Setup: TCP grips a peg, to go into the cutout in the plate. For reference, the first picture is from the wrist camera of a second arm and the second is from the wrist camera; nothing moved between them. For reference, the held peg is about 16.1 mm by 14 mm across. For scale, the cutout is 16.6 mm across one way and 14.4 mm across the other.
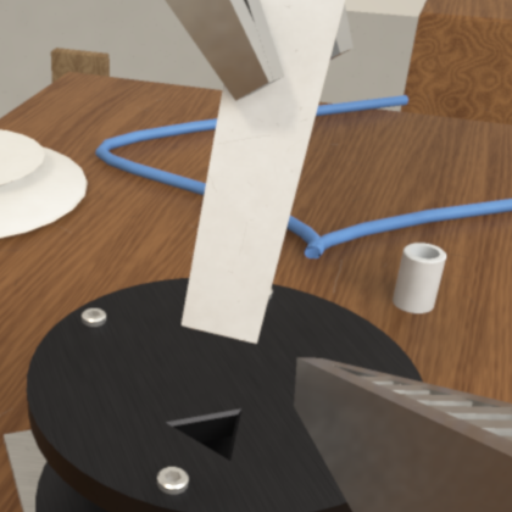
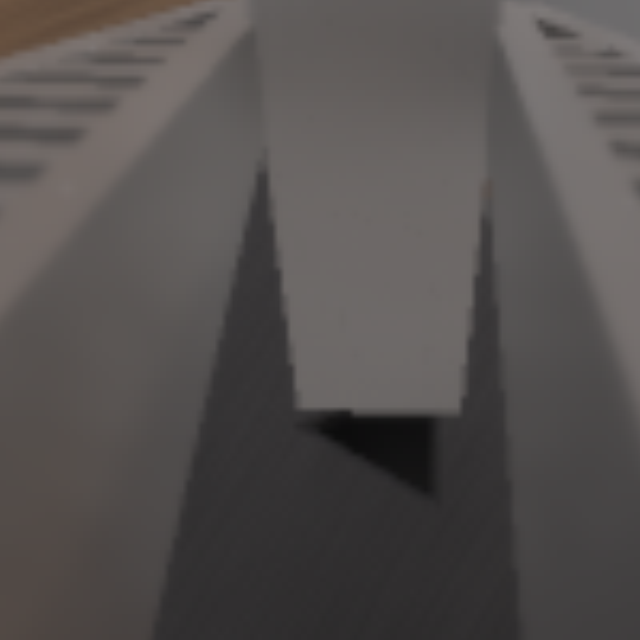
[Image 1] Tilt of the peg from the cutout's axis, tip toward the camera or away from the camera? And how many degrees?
6 degrees away
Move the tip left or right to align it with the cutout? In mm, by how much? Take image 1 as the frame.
0 mm
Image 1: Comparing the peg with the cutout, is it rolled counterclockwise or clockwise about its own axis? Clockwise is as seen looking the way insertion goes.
Counterclockwise
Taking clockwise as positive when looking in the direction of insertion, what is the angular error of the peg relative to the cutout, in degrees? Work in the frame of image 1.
-29°
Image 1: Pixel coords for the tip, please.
[221, 324]
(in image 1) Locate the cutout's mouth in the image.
[212, 430]
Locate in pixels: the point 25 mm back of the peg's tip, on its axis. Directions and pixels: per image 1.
[243, 226]
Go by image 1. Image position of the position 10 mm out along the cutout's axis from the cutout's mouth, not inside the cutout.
[215, 396]
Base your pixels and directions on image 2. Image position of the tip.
[380, 372]
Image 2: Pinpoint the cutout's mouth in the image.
[390, 426]
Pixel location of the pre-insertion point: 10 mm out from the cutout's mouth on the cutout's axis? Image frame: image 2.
[387, 410]
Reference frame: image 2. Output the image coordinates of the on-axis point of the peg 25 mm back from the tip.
[379, 273]
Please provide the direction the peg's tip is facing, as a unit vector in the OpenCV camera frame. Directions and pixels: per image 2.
[0.00, 0.54, 0.84]
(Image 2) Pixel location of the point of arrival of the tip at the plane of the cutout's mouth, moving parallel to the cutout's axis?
[390, 425]
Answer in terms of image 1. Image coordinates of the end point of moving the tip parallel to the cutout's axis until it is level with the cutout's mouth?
[212, 430]
